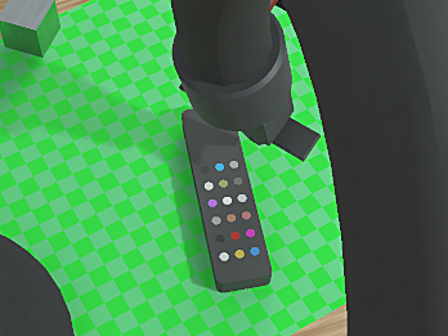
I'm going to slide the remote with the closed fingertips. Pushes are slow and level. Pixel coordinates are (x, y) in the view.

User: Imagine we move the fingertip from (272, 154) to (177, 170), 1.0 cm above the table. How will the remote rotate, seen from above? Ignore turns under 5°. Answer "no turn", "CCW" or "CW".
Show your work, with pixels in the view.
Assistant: In the view, it goes mostly left.
The center of mass is at (224, 193).
The push's line passes above the center of mass.
Pushing left, above the center of mass, turns it counterclockwise.
Answer: CCW
